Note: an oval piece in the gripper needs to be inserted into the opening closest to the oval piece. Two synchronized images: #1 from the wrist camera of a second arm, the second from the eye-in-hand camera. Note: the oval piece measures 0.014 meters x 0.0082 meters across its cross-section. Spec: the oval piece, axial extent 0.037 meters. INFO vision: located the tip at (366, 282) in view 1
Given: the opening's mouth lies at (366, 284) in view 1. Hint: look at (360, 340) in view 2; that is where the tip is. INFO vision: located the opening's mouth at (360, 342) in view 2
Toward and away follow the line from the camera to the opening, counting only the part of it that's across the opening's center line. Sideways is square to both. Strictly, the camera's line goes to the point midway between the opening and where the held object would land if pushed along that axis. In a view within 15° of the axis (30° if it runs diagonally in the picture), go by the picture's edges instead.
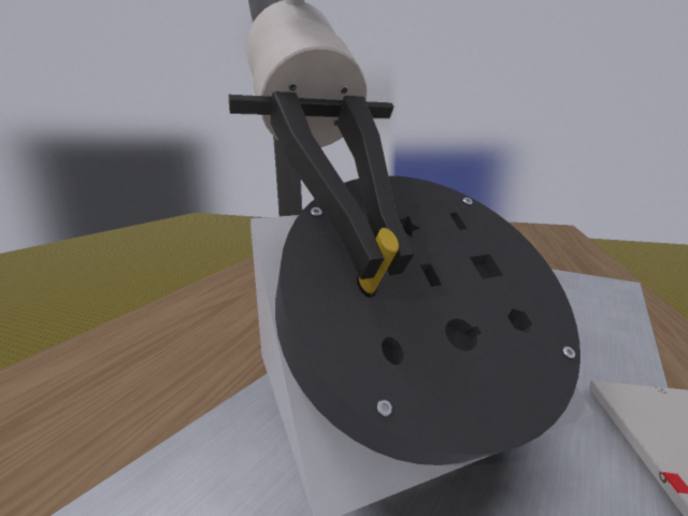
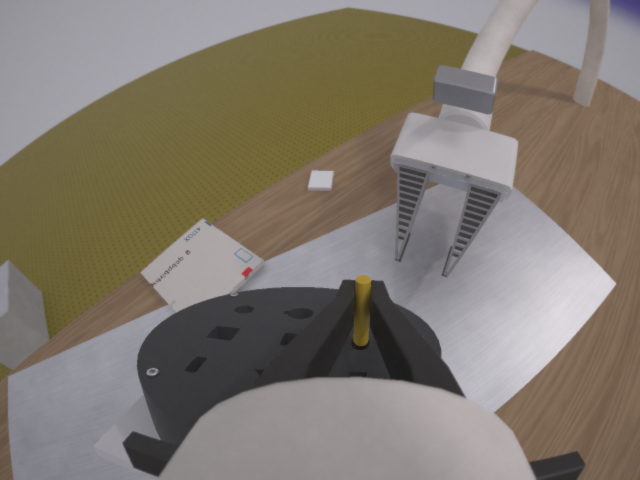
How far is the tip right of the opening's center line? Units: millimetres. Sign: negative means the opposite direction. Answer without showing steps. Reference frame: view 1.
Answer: -1
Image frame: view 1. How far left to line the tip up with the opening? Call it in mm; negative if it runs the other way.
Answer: -1
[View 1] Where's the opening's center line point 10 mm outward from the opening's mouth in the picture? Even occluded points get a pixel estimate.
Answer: (372, 274)
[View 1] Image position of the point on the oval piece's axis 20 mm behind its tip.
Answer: (378, 260)
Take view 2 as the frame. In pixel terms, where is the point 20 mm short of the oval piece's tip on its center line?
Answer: (362, 308)
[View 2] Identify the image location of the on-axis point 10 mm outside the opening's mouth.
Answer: (360, 327)
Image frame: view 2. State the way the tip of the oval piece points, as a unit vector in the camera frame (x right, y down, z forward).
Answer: [0.01, 0.98, 0.20]
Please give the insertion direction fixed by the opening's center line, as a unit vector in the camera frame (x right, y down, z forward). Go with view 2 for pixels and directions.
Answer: [0.01, 0.98, 0.19]
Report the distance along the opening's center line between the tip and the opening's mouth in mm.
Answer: 2 mm
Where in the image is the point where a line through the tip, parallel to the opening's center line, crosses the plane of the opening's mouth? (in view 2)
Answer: (360, 343)
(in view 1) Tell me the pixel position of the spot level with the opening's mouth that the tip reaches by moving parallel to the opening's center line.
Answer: (365, 284)
